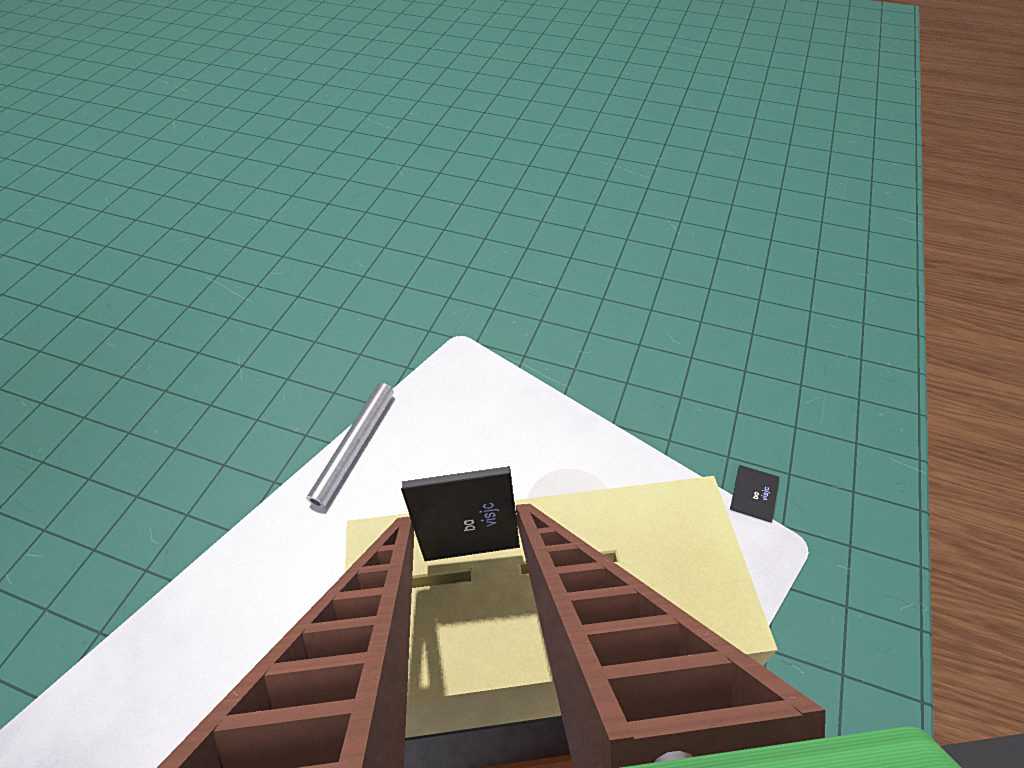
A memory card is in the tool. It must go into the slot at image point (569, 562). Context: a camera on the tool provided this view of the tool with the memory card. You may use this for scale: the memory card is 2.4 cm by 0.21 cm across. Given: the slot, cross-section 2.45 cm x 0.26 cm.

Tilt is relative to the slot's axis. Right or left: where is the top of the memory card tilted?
left
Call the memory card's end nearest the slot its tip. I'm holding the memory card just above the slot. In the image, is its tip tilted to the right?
Yes
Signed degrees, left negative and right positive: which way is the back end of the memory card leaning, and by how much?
-3°
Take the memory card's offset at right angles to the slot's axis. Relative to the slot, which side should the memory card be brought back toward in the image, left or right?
Right
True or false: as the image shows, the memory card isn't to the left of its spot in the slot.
False
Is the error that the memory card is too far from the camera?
Yes
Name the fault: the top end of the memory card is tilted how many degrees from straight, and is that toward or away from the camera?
4 degrees away from the camera
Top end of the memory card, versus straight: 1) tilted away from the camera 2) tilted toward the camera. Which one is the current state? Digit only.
1
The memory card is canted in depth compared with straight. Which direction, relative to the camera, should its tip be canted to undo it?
Away from the camera
